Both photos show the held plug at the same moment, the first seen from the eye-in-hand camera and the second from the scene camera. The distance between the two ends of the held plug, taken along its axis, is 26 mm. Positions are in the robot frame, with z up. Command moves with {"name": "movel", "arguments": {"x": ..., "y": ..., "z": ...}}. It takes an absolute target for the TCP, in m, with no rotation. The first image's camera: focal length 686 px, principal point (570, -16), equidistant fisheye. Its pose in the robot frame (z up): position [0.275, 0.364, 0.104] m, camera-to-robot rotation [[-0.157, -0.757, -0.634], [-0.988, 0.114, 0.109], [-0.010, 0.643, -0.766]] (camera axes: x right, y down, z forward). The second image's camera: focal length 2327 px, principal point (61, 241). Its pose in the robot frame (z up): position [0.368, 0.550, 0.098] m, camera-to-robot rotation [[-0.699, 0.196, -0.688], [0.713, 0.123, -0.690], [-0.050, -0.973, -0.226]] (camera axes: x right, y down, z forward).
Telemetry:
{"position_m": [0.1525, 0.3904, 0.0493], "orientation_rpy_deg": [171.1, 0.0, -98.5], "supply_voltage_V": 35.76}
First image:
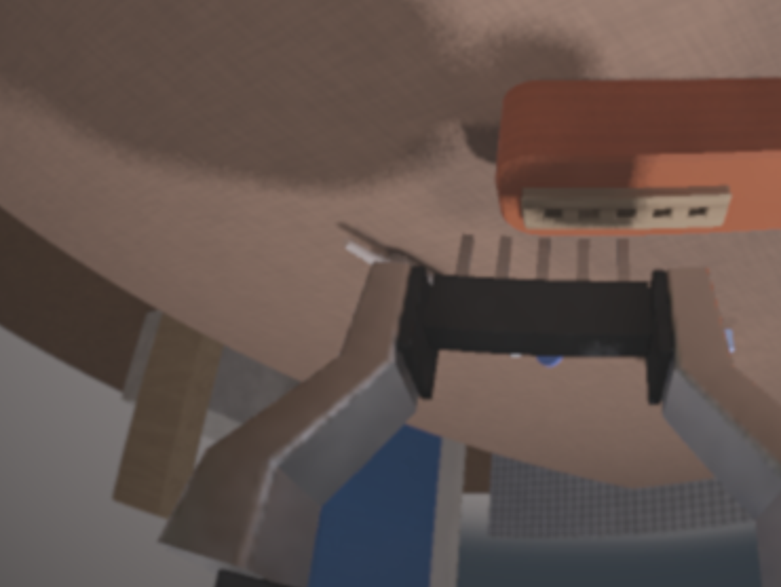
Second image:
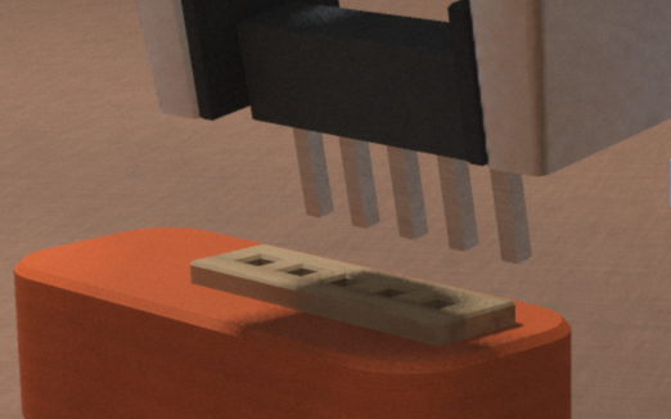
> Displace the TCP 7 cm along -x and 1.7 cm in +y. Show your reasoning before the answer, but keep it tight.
Now at [0.1525, 0.3904, 0.0493]
Move by [-0.0700, 0.0170, 0.0000]
x: 0.1525 - 0.0700 = 0.0825
y: 0.3904 + 0.0170 = 0.4074
z: 0.0493 + 0.0000 = 0.0493
Answer: {"name": "movel", "arguments": {"x": 0.0825, "y": 0.4074, "z": 0.0493}}
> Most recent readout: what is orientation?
[171.1, 0.0, -98.5]
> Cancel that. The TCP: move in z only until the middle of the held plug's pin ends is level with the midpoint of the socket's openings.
{"name": "movel", "arguments": {"x": 0.1525, "y": 0.3904, "z": 0.0399}}
